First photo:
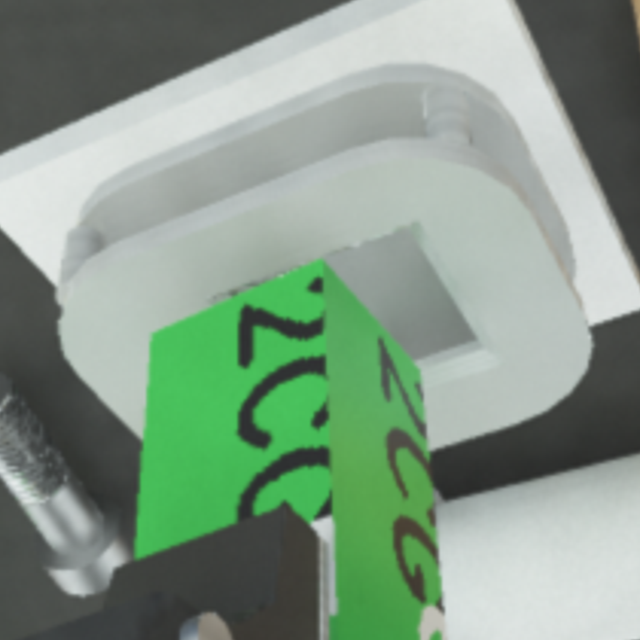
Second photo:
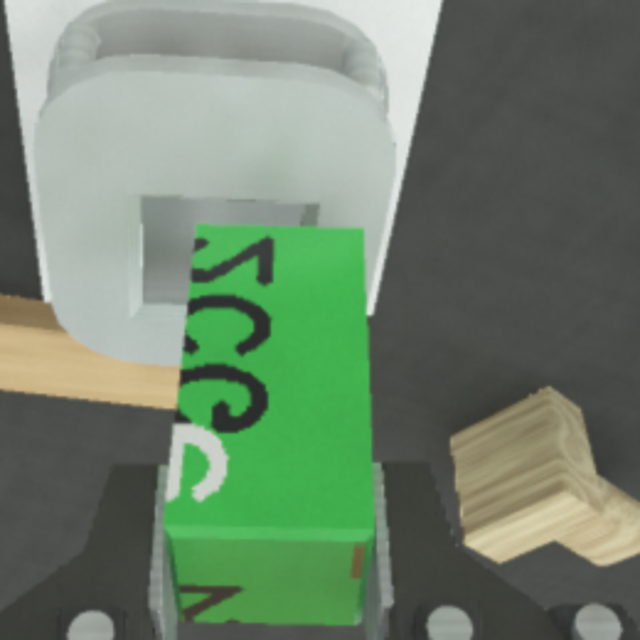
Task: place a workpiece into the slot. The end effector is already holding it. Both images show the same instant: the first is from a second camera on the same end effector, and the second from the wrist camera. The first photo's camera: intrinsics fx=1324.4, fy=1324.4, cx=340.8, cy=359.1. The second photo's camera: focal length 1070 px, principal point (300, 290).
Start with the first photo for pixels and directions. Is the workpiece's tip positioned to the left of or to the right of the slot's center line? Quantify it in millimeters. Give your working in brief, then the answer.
Leading end at (288, 345), slot at (360, 332)
Gap along the axis ≈ 7.0 mm
Pushed straight in, it lands at (288, 302)
Its miss has a component of 70.9 px to the left
Scale that way ≈ 8.21 px/mm
Offset = 70.9 / 8.21 = 8.6 mm
Answer: 8.6 mm left
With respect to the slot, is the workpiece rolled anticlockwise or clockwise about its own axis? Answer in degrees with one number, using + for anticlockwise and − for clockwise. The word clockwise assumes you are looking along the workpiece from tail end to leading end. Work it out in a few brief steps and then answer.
Across its leading end, its midline runs from (214, 376) to (366, 313)
Matched to the slot, that would run from (211, 373) to (369, 317)
So it's rolled about 4° anticlockwise
Answer: 4
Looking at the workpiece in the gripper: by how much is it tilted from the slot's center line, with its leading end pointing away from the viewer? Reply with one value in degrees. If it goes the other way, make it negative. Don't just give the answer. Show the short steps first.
If it were straight, the workpiece would be seen about 48° from end-on
It's seen about 50° from end-on
Its tail end leans 50 - 48 = 2° away from the viewer, so its leading end points toward the viewer
Answer: -2
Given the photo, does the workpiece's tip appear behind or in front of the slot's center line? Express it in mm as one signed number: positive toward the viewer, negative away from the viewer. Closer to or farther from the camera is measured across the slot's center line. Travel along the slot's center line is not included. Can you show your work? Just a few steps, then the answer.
The first photo: leading end at (288, 345), slot at (360, 332)
The second photo: leading end at (280, 277), slot at (219, 264)
Let g be the gap along the axis, d the offset away from the first photo's camera, and s the offset to the right in the first photo
s ≈ -8.6 mm
In the first photo it looks 1.2 mm out along the axis: 0.74 g + 0.68 d + 0.02 s = 1.2
In the second photo it looks 1.5 mm out along the axis: 0.73 g - 0.3 d + 0.61 s = 1.5
Solving: g = 7.0 mm, d = -5.6 mm
Answer: 5.6
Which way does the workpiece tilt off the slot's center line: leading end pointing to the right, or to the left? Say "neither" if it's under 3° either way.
neither
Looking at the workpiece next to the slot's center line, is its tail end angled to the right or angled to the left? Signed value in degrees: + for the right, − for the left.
1
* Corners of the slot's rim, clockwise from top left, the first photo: (228, 303), (409, 237), (485, 358), (318, 414)
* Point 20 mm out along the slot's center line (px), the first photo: (366, 461)
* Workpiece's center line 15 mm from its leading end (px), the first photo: (290, 450)
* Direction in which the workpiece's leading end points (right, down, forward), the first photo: [-0.04, -0.77, 0.64]
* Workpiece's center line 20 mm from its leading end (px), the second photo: (275, 389)
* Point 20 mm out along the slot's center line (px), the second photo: (215, 369)
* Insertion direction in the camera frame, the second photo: [-0.02, -0.75, 0.66]
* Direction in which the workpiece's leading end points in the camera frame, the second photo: [0.01, -0.75, 0.67]
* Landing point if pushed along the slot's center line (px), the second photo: (279, 242)
